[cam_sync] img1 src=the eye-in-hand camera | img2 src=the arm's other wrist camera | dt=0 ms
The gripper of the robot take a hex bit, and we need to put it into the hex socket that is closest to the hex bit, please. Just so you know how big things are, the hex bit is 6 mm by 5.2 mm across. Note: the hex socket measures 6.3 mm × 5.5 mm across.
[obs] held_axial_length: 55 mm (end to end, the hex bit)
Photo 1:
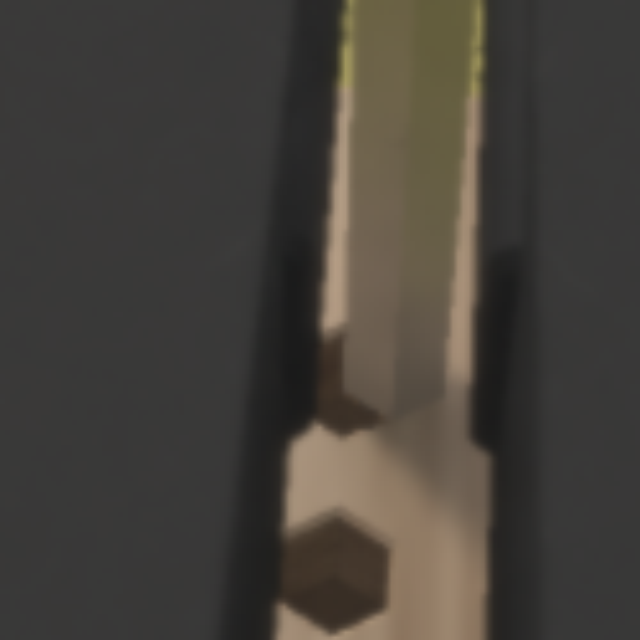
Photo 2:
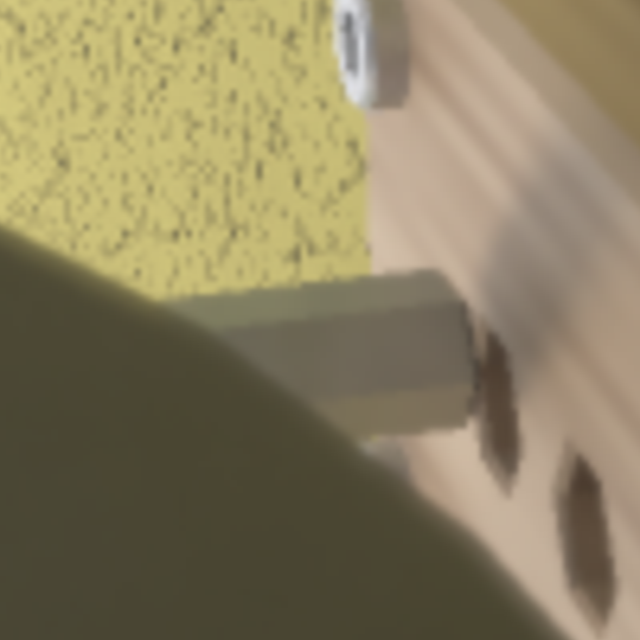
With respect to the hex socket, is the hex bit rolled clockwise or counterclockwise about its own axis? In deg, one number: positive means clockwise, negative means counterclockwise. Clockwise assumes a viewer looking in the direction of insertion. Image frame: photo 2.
1
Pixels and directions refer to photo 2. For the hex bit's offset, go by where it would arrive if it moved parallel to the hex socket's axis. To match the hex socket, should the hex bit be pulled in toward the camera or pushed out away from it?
Pushed out
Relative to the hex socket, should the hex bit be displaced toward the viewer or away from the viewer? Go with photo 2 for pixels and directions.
Away from the viewer
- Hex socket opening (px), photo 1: (345, 380)
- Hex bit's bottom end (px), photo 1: (394, 371)
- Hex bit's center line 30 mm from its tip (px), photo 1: (412, 37)
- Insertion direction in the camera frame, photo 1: [-0.02, 0.68, 0.73]
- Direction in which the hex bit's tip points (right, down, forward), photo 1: [0.01, 0.67, 0.74]
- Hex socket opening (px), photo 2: (493, 406)
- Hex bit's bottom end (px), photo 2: (460, 346)
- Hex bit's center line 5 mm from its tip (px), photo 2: (327, 362)
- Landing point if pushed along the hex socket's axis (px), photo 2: (492, 343)
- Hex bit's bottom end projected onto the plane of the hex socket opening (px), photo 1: (393, 382)
